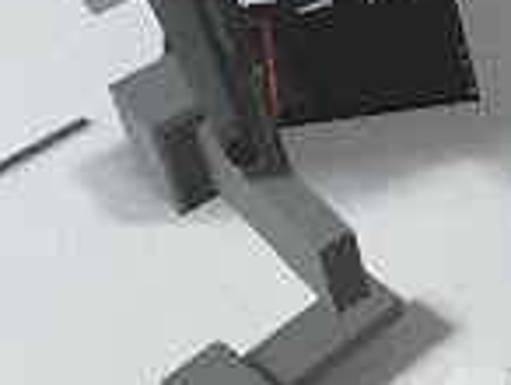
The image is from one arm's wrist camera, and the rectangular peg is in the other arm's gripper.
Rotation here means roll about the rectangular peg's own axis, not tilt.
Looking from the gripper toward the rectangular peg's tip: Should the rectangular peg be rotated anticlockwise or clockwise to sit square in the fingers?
Clockwise
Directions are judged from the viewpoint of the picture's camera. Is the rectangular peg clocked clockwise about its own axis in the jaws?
Yes
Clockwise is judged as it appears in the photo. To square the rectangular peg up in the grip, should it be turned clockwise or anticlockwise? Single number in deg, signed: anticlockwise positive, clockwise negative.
10
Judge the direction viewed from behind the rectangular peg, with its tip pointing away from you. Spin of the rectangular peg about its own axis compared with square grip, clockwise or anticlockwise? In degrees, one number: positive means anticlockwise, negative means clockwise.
10
